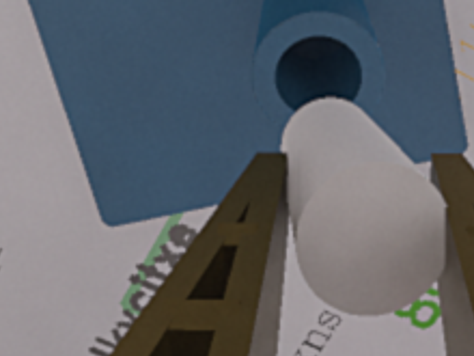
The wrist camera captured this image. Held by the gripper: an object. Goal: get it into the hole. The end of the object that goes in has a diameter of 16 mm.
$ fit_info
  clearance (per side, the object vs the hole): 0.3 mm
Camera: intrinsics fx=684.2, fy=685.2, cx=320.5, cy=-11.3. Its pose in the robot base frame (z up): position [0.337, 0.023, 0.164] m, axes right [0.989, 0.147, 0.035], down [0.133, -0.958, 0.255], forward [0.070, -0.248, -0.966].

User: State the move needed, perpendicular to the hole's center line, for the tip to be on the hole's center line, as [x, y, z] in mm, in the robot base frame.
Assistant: [-0.9, 0.5, 0.0]

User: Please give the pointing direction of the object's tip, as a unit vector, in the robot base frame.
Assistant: [-0.08, -0.18, -0.98]

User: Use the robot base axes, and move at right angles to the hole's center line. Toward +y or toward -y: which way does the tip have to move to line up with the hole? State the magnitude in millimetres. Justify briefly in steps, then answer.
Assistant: Move to the right ≈ -0.8 mm, along [0.97, 0.23, 0.00]
Move further from the camera ≈ -0.7 mm, along [0.23, -0.97, 0.00]
y: -0.8 × 0.23 + -0.7 × -0.97 = 0.5 mm
Answer: +y, 0.5 mm

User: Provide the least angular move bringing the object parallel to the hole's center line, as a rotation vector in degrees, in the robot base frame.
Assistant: [11, -5, 0]

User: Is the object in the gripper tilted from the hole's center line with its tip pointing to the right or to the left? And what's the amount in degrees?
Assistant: left, 7°

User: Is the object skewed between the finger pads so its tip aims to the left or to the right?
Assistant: left

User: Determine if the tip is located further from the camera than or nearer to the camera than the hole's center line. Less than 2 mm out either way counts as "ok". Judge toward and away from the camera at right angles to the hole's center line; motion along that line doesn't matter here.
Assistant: ok

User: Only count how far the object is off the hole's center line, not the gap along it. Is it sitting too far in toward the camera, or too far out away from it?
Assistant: Too far out away from it

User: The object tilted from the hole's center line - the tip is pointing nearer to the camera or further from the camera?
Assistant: further

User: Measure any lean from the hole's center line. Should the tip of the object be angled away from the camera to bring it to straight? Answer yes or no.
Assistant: no
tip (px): [329, 145]
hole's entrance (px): [318, 77]
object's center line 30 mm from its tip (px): [370, 229]
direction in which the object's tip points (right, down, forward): [-0.14, -0.08, 0.99]
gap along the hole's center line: 26.0 mm
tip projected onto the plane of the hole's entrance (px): [322, 80]
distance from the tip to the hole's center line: 1.0 mm
